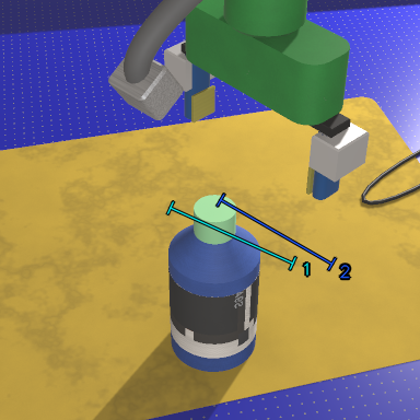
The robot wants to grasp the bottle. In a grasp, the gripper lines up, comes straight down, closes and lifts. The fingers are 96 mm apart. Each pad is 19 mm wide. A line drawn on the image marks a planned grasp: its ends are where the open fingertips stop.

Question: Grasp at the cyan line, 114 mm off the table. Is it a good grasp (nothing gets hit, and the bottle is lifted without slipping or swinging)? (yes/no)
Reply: yes
